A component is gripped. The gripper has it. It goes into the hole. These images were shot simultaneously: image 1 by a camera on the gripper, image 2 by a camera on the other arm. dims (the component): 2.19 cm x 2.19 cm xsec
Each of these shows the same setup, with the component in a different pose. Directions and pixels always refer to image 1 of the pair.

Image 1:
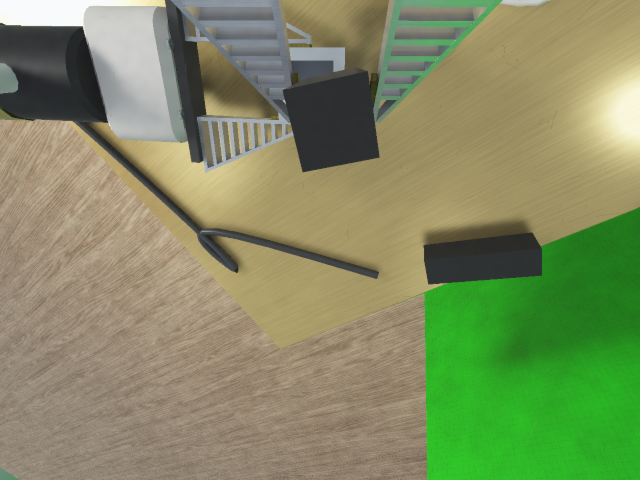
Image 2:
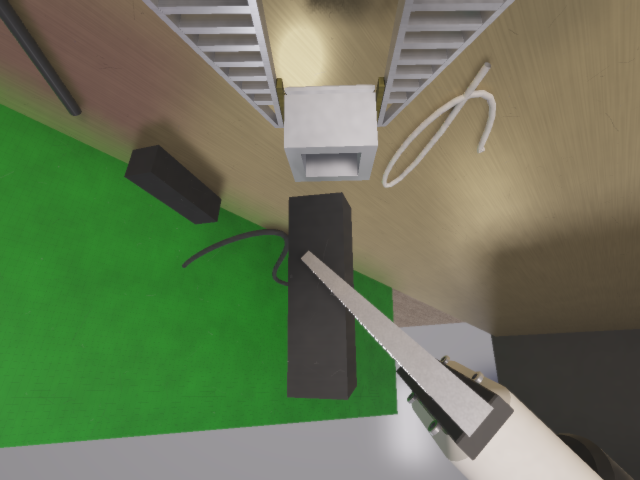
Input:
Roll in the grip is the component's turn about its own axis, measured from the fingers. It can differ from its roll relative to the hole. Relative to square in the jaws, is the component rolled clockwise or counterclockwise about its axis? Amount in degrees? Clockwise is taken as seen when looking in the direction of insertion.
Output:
Counterclockwise, 12 degrees
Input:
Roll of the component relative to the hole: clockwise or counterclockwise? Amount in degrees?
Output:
Counterclockwise, 12 degrees
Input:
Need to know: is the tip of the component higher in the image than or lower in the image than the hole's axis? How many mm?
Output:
Lower, 4.6 mm
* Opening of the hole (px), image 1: [310, 86]

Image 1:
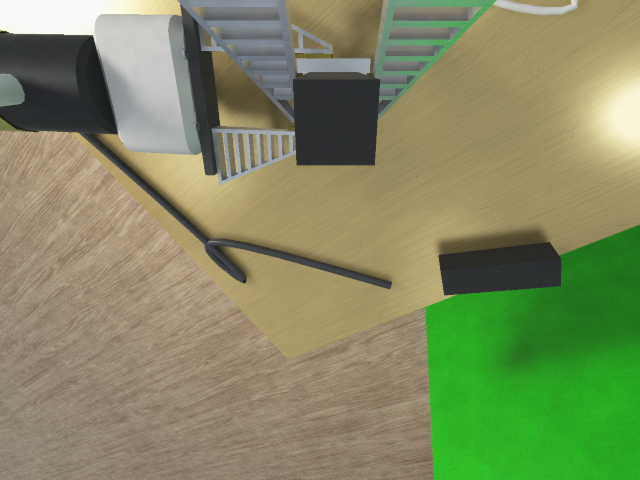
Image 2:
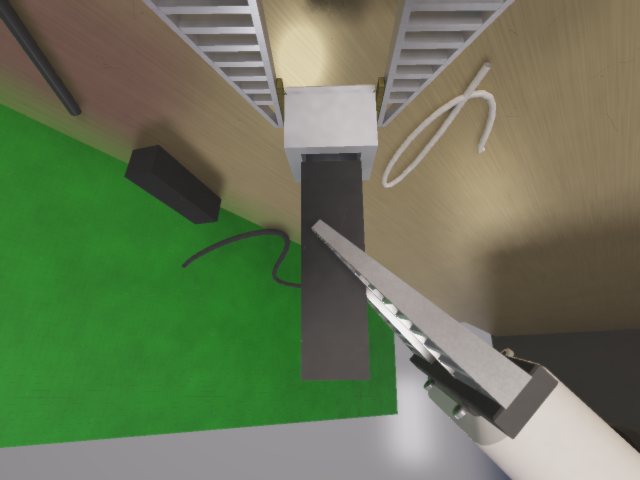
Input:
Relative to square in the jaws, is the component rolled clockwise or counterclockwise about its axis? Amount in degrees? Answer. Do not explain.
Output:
0 degrees
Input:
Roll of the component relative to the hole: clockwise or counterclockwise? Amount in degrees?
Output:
0 degrees
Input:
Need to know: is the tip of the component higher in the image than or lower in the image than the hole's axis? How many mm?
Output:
0.0 mm
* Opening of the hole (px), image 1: [333, 97]

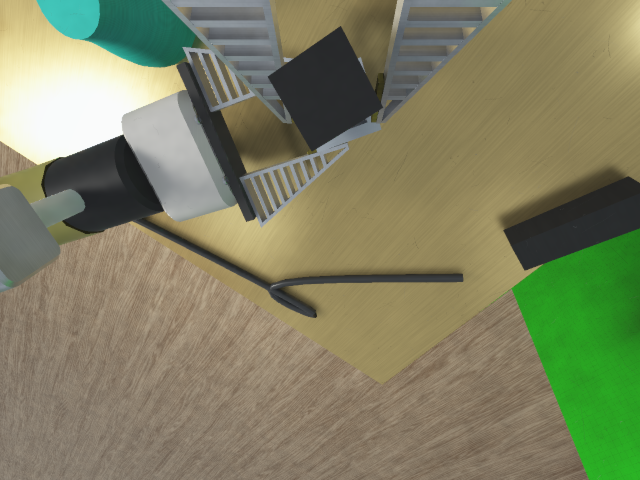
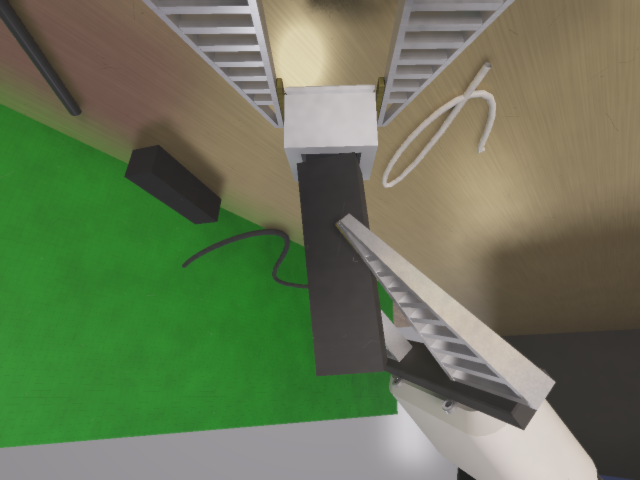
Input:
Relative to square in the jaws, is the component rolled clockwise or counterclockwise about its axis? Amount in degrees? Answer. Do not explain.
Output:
Counterclockwise, 31 degrees
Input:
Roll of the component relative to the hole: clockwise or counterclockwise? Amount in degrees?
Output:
Counterclockwise, 11 degrees
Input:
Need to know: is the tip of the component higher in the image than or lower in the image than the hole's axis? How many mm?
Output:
0.0 mm
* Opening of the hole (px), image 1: [338, 107]

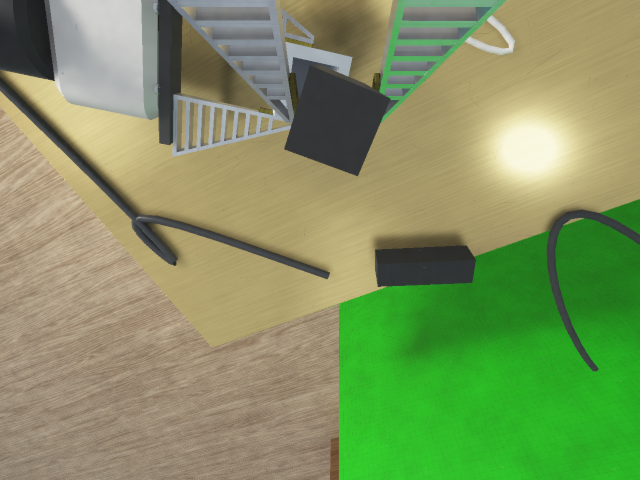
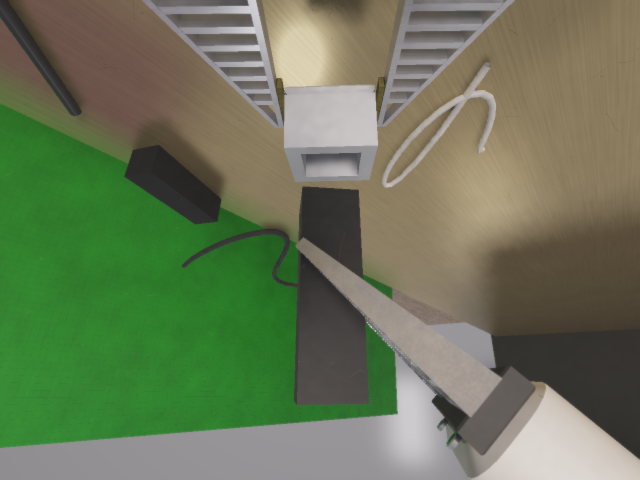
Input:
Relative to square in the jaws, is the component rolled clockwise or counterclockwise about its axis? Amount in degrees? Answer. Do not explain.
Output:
Clockwise, 20 degrees
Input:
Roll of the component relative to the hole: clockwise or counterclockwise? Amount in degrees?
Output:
Clockwise, 9 degrees
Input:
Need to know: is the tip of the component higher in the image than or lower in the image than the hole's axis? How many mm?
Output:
Lower, 3.8 mm
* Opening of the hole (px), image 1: [312, 87]
